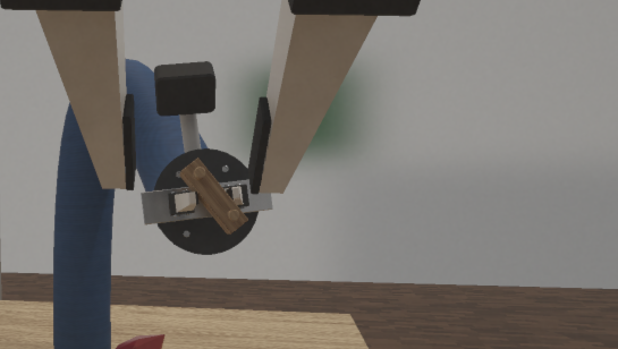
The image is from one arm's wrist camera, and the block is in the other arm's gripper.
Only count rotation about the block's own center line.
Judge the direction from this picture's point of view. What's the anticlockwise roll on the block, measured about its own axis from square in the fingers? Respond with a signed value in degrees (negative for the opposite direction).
31.8

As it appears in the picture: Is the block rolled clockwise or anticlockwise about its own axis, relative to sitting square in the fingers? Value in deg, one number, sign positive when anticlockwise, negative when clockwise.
31.8

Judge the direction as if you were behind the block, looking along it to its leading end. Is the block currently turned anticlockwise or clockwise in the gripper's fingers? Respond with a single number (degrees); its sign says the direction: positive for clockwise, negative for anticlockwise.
31.8
